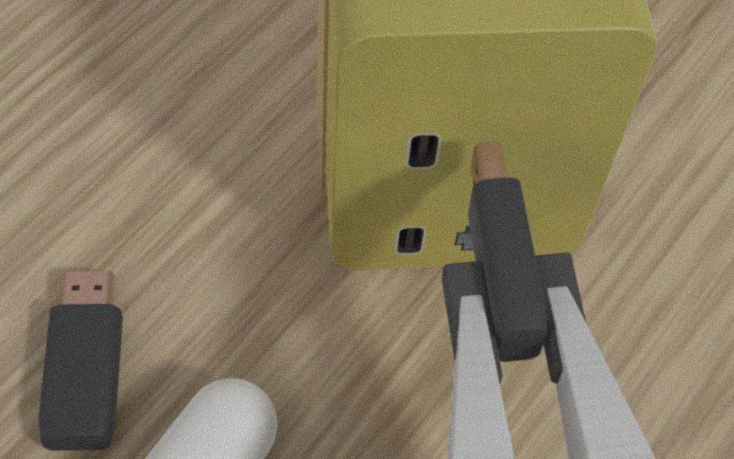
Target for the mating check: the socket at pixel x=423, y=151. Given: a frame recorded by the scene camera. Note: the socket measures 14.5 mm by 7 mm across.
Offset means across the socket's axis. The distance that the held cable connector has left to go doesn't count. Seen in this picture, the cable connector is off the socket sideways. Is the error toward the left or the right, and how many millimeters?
Toward the right, 15.1 mm

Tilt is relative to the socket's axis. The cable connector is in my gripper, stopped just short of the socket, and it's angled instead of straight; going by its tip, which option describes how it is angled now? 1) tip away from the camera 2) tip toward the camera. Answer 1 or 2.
2

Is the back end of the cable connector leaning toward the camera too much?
No

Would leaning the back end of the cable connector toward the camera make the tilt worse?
No

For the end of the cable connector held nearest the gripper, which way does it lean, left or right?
right

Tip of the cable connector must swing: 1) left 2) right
2

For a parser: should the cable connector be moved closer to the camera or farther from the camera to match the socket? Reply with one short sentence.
It should be moved farther from the camera.

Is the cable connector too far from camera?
No

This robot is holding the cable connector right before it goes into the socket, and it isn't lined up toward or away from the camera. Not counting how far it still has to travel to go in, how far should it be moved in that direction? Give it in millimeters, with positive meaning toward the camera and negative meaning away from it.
-4.6 mm
